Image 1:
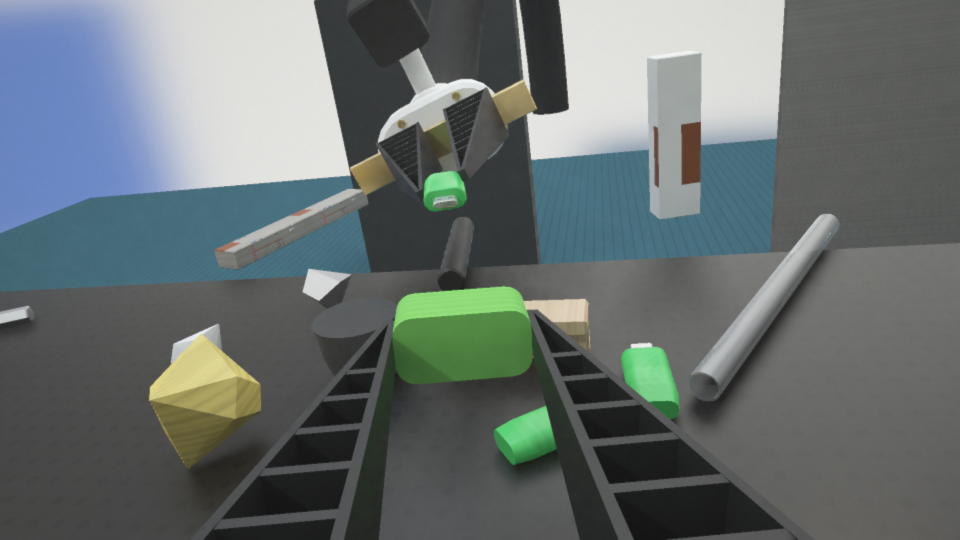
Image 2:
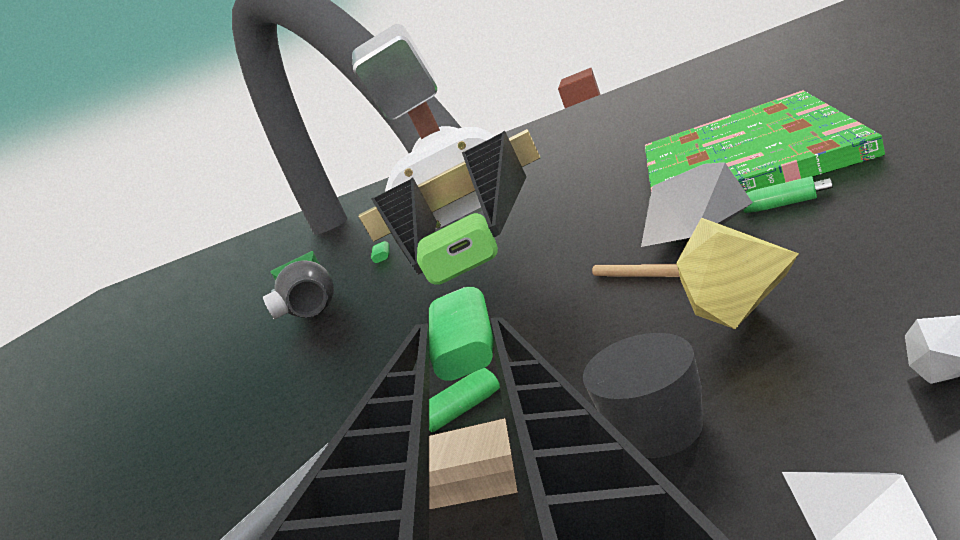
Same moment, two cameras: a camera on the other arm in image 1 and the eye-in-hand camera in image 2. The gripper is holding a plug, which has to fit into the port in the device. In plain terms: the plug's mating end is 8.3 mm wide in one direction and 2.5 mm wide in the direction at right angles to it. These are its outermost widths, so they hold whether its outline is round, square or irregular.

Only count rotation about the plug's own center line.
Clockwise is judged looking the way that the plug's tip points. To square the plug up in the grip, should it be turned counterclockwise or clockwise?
clockwise
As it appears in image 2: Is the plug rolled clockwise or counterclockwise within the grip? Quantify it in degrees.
counterclockwise, 18 deg
